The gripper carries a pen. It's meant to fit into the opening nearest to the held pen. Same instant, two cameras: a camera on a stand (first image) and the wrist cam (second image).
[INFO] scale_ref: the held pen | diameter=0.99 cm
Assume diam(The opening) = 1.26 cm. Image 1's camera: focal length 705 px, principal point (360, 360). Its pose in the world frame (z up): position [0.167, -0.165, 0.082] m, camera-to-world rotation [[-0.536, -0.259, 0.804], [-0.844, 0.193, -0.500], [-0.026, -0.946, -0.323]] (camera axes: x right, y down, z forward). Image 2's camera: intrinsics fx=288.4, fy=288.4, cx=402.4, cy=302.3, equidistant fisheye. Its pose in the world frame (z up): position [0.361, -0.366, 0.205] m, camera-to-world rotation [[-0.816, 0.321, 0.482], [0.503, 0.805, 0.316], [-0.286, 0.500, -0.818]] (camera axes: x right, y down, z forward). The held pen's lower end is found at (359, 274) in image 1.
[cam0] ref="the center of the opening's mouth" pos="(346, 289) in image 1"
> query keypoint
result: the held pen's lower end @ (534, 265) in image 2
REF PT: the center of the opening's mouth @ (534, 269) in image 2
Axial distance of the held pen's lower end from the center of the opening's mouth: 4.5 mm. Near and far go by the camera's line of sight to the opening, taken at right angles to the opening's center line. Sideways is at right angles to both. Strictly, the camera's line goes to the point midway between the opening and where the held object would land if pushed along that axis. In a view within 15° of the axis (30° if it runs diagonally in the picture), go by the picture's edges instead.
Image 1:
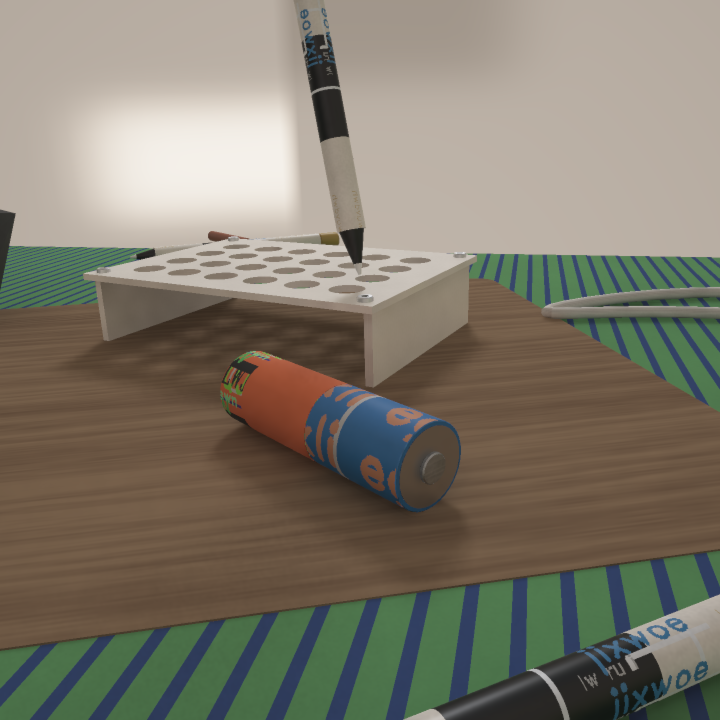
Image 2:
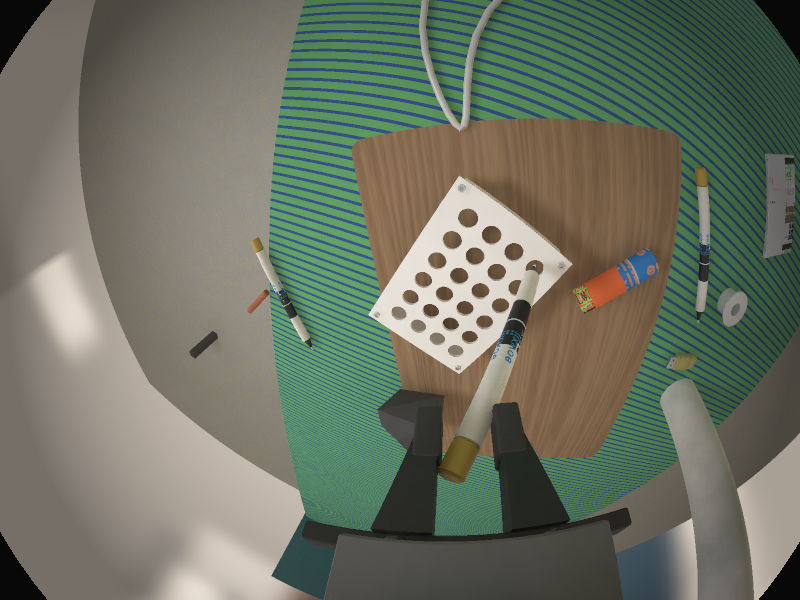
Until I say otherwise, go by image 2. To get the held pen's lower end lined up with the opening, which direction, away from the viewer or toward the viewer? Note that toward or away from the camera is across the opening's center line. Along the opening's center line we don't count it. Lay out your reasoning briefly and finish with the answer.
Image 2: leading end at (534, 265), opening at (534, 269)
Image 1: leading end at (359, 274), opening at (346, 289)
Let g be the gap along the axis, d the offset away from image 2's camera, and s the offset to the right in image 2
s ≈ 0.7 mm
In image 2 it looks -2.4 mm out along the axis: 0.41 g + 0.91 d = -2.4
In image 1 it looks 4.7 mm out along the axis: 0.97 g - 0.1 d - 0.2 s = 4.7
Solving: g = 4.5 mm, d = -4.7 mm
Answer: Away

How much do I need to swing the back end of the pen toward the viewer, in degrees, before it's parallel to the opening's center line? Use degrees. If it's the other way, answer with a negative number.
2

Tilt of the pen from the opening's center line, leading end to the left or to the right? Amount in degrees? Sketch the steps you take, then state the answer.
Leading end at (534, 265)
50 mm back along its center line: (519, 313)
If it were straight, that would be at (546, 305)
The difference has a component of 27.7 px to the left
At about 1.99 px/mm, that's 27.7 / 1.99 = 13.9 mm
Its back end leans asin(13.9 / 50) = 16° that way, so its leading end points to the right
Answer: Right, 16 degrees
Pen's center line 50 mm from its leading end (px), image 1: (332, 125)
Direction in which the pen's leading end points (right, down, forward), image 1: [0.18, 0.98, 0.09]
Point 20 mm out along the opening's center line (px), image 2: (538, 282)
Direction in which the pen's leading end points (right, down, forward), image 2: [0.50, -0.58, 0.65]
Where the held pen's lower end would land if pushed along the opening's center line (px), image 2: (534, 262)
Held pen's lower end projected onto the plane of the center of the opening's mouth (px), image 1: (360, 287)

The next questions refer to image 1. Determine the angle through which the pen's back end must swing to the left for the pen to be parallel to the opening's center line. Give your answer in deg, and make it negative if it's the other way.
-9

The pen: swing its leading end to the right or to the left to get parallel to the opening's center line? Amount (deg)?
Left, 9 degrees
